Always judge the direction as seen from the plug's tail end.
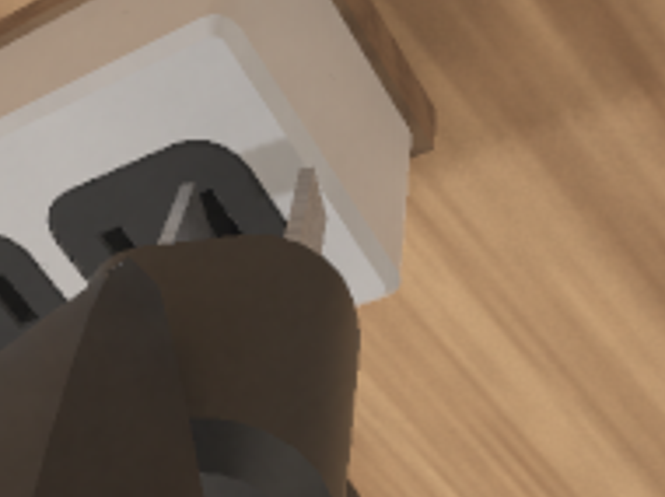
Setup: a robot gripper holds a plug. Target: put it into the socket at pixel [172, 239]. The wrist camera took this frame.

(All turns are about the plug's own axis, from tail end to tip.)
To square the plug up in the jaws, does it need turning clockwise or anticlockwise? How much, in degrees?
24° anticlockwise
